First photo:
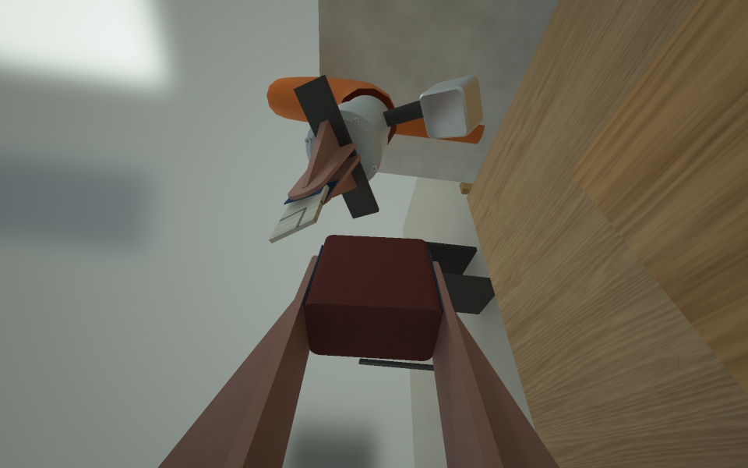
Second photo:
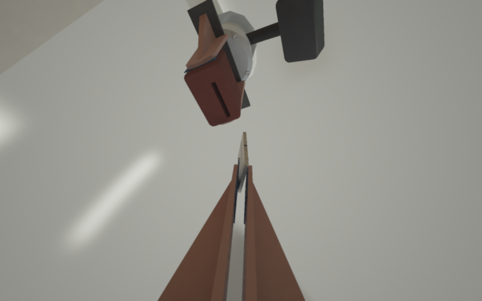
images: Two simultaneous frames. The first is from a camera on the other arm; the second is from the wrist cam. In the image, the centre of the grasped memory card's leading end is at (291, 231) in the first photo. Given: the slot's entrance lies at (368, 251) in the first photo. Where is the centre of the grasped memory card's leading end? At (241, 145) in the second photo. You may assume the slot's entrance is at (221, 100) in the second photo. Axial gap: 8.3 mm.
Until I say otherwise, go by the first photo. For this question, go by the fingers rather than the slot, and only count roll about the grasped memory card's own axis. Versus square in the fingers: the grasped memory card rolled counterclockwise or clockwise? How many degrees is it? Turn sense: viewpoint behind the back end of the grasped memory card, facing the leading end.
7° clockwise
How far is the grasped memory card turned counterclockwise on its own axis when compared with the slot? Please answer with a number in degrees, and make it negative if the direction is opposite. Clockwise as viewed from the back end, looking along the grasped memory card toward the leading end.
-30
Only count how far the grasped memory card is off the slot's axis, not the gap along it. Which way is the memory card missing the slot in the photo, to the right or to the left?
It's missing it to the left.
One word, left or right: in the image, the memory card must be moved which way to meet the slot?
right
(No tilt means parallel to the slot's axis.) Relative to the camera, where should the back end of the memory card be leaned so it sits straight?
Away from the camera
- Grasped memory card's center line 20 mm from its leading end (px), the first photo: (303, 207)
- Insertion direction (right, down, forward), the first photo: [-0.05, 0.55, -0.84]
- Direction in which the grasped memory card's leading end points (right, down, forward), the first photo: [-0.05, 0.58, -0.82]
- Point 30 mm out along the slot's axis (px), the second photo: (215, 125)
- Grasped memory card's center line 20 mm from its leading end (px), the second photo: (242, 165)
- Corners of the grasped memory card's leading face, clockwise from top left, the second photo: (243, 131), (246, 131), (240, 158), (237, 158)
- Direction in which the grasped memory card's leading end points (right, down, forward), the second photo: [-0.01, -0.63, 0.78]
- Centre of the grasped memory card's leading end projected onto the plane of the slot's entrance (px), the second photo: (241, 138)
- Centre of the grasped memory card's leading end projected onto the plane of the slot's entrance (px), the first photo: (285, 243)
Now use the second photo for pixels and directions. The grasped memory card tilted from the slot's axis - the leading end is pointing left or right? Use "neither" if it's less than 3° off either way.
neither
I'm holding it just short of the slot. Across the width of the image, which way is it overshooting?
To the right.
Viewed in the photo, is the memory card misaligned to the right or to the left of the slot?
Right
